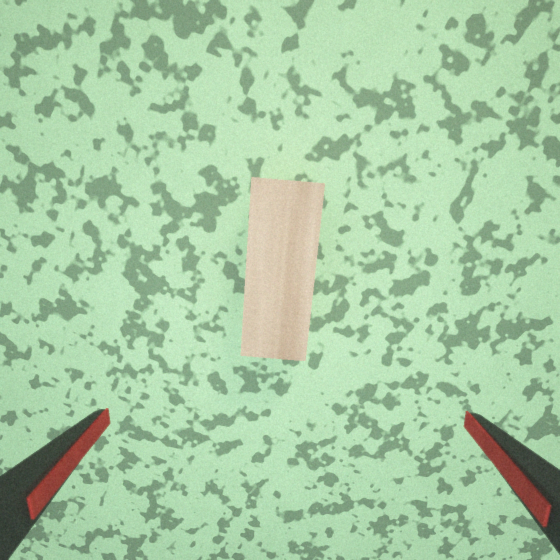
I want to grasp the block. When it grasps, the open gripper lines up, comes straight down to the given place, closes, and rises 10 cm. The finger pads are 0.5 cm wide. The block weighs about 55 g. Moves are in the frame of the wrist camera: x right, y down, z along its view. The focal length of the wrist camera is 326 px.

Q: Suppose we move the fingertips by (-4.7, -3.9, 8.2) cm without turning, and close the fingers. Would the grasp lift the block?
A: No

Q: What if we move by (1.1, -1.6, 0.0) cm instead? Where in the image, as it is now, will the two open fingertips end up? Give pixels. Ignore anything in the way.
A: (147, 361) and (502, 363)

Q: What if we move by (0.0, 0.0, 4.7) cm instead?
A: (165, 370) and (402, 372)

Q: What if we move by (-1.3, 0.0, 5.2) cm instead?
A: (141, 367) and (370, 369)
